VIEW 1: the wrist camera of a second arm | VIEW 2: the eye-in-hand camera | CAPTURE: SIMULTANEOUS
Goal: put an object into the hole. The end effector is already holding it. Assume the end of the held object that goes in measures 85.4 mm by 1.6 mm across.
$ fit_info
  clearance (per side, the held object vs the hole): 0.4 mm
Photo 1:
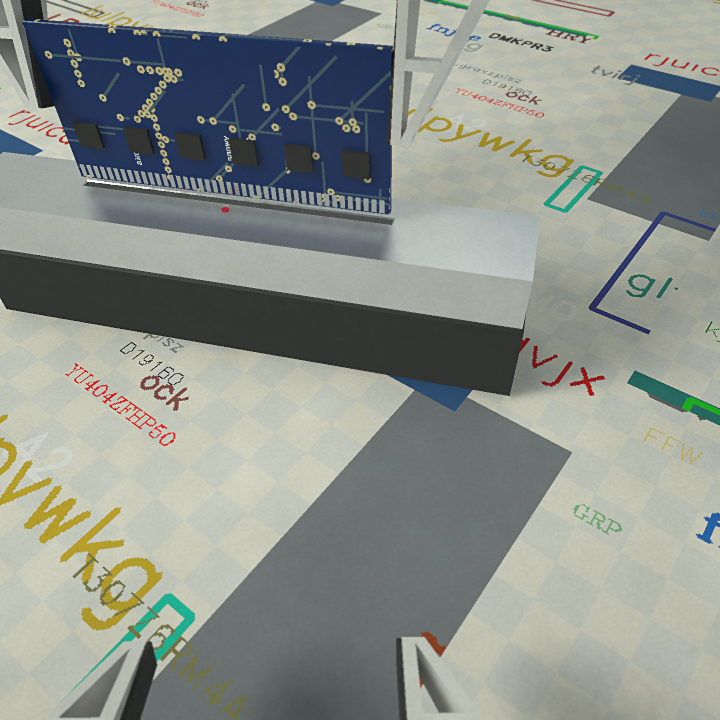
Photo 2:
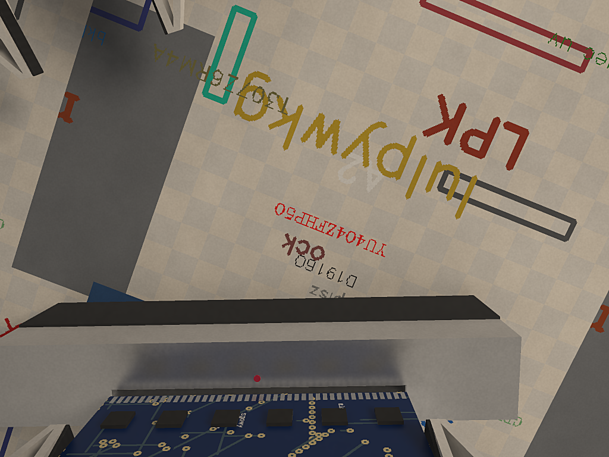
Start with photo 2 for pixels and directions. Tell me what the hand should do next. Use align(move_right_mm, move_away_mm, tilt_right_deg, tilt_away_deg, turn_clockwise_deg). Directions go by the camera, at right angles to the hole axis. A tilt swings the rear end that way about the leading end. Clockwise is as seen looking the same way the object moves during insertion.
align(-0.3, -0.1, 0, 0, 0)
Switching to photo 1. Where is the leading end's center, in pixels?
(229, 193)
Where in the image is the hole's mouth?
(231, 201)
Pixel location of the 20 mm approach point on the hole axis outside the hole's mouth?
(217, 129)
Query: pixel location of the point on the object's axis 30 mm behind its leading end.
(206, 78)
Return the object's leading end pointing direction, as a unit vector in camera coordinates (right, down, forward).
[0.03, 0.68, 0.74]
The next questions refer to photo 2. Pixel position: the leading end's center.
(257, 396)
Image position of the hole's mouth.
(257, 392)
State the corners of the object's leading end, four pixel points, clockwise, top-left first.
(117, 395), (399, 391), (399, 396), (117, 401)
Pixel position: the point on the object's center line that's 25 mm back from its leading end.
(245, 451)
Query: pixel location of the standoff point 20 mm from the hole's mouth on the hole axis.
(248, 432)
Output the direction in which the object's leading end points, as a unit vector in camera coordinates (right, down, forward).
[0.01, -0.14, 0.99]
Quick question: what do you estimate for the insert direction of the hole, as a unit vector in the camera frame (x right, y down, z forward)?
[0.01, -0.14, 0.99]
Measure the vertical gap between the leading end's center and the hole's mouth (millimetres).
2.1 mm
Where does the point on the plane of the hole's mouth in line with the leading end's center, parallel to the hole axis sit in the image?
(258, 392)
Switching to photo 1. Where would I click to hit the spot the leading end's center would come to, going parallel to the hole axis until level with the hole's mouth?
(231, 200)
